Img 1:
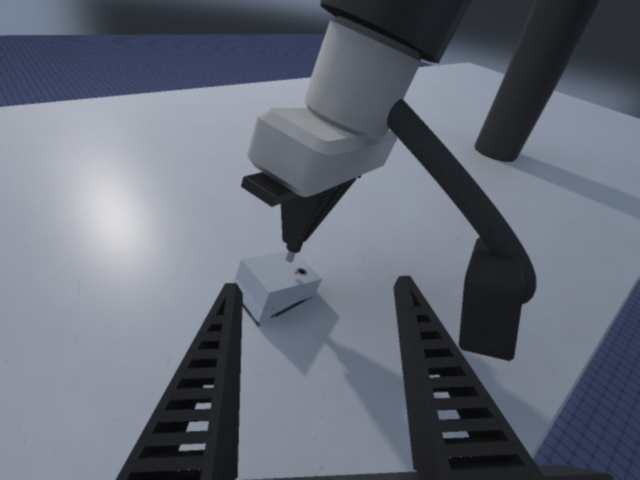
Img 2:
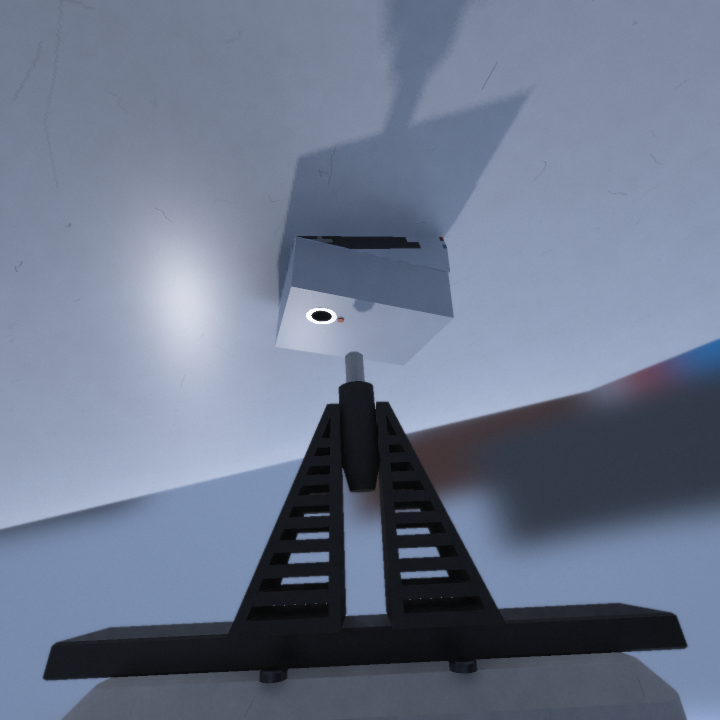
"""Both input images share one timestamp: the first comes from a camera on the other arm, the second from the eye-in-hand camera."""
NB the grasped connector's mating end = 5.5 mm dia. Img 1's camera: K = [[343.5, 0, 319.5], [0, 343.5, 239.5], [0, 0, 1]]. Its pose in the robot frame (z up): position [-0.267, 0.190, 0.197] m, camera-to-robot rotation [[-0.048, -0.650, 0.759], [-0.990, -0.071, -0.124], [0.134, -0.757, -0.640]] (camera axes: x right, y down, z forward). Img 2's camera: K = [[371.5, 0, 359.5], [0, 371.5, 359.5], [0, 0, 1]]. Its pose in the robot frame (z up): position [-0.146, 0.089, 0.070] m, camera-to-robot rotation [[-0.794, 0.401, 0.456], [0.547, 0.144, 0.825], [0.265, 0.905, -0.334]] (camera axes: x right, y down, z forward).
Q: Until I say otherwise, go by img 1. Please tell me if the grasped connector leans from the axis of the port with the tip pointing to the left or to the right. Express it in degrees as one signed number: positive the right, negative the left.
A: 1.0
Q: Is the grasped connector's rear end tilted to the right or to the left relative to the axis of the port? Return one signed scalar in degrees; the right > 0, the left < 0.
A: -1.0
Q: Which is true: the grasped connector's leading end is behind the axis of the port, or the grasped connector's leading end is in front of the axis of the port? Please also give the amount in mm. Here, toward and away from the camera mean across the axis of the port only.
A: In front, 5.6 mm
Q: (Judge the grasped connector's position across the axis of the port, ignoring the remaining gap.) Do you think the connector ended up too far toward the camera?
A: Yes
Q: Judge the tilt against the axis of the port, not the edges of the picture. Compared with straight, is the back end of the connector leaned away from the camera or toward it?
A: Toward the camera
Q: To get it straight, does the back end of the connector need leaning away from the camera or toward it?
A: Away from the camera
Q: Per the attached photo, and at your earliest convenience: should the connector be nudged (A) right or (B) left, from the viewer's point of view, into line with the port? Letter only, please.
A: A
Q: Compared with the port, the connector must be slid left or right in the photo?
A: Right
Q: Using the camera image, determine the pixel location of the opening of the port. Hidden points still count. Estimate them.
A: (301, 271)
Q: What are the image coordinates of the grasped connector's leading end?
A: (288, 260)
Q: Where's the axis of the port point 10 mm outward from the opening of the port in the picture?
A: (306, 260)
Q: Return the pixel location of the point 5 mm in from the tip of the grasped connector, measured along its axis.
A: (290, 255)
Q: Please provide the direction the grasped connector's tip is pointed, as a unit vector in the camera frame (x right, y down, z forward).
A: [-0.32, 0.79, 0.52]
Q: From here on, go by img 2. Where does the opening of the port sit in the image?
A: (321, 316)
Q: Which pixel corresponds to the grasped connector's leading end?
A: (353, 354)
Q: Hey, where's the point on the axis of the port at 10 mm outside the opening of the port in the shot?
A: (319, 346)
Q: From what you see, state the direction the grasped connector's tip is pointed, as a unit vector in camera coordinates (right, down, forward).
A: [-0.06, -0.90, 0.44]
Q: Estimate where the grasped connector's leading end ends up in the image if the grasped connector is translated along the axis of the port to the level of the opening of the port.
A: (354, 331)
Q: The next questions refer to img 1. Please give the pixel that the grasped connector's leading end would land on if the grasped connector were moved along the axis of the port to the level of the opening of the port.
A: (285, 269)
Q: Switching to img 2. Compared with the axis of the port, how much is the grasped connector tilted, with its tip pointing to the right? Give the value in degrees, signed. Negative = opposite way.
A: -3.8
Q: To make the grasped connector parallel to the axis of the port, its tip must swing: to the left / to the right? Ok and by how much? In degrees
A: Right, 3.8 degrees
